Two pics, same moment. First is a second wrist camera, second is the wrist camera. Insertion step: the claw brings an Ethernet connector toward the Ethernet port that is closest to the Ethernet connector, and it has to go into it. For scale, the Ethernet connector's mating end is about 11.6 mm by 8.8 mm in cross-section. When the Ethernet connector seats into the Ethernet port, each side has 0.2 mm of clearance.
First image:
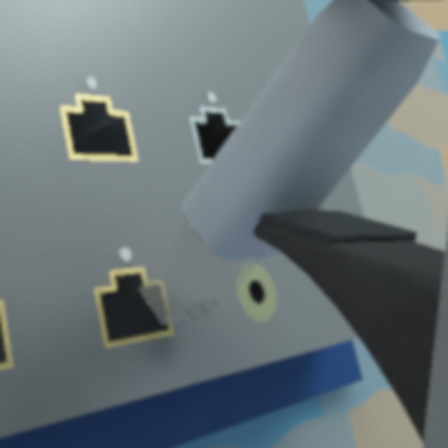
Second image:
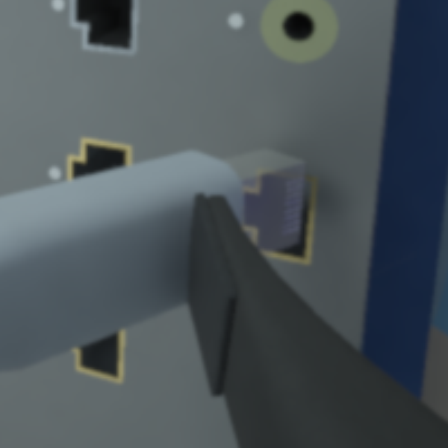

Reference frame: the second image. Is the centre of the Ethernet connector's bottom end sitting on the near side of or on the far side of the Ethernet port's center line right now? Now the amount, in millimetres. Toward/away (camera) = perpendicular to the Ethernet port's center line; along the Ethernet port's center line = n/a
Near side, 4.8 mm
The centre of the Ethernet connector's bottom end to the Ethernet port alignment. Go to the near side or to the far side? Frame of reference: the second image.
Far side
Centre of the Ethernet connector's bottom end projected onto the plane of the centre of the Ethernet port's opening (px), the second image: (287, 184)
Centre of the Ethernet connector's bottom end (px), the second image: (283, 194)
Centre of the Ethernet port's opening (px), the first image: (135, 312)
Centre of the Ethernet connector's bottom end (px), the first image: (177, 303)
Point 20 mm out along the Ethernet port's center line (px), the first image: (235, 278)
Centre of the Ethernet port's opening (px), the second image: (283, 215)
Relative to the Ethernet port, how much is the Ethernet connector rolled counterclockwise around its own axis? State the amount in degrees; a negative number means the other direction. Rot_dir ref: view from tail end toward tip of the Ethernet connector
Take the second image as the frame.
+1
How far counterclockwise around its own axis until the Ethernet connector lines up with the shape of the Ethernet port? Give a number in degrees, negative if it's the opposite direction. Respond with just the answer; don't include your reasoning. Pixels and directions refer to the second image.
-1
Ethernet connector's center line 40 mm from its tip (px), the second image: (54, 267)
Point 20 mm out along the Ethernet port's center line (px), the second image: (257, 278)
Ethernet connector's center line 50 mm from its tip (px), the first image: (380, 33)
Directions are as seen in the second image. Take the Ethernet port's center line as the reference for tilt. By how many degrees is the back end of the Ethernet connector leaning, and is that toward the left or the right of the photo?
28°, toward the left.
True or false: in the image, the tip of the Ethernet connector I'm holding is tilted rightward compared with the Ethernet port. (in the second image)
True
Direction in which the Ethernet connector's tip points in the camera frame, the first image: [-0.55, 0.76, 0.34]
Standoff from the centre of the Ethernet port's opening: 3.9 mm
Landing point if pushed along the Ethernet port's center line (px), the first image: (159, 309)
